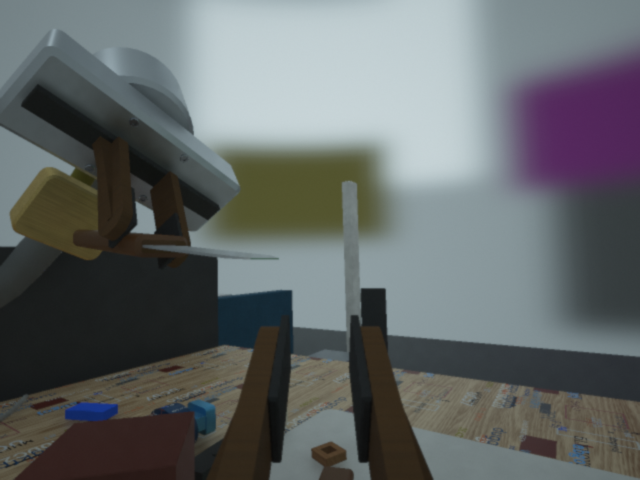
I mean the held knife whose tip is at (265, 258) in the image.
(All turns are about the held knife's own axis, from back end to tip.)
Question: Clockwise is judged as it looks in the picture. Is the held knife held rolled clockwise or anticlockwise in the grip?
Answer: anticlockwise
